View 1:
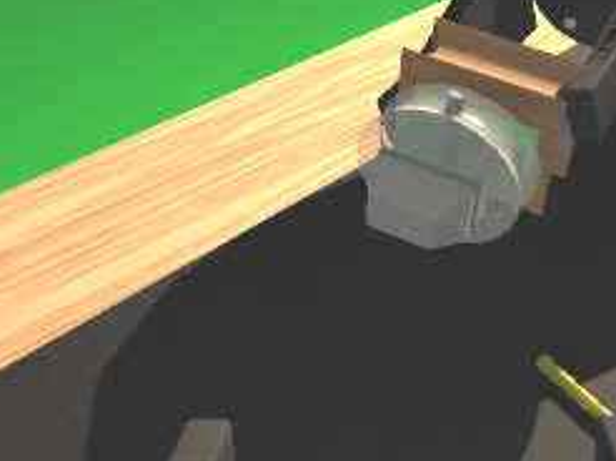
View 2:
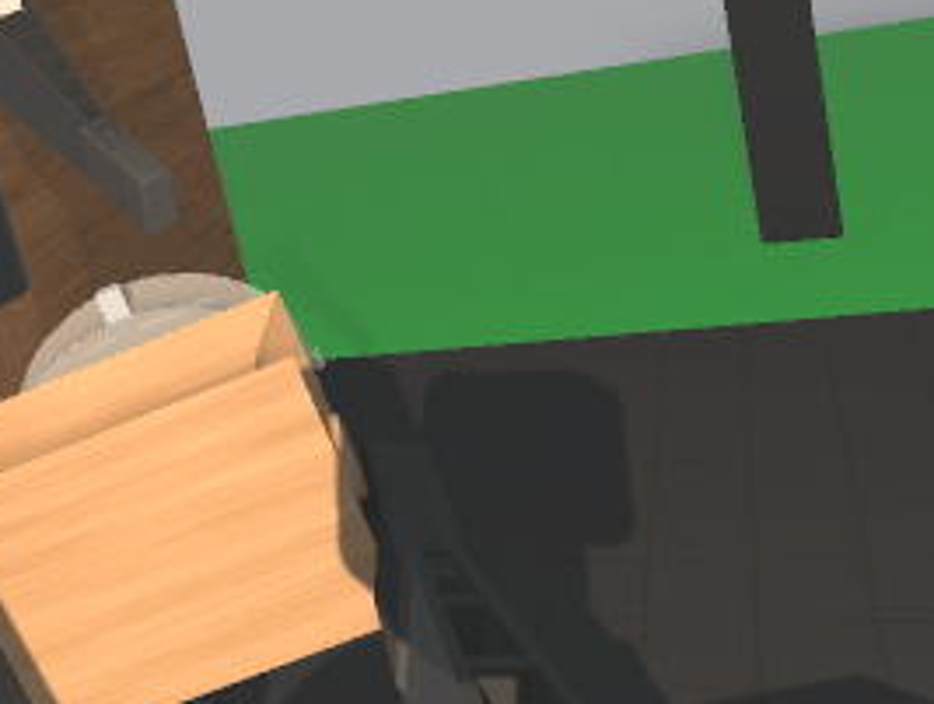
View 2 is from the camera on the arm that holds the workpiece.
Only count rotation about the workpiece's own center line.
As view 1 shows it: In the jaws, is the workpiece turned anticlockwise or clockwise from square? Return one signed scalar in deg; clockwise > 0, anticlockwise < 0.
23
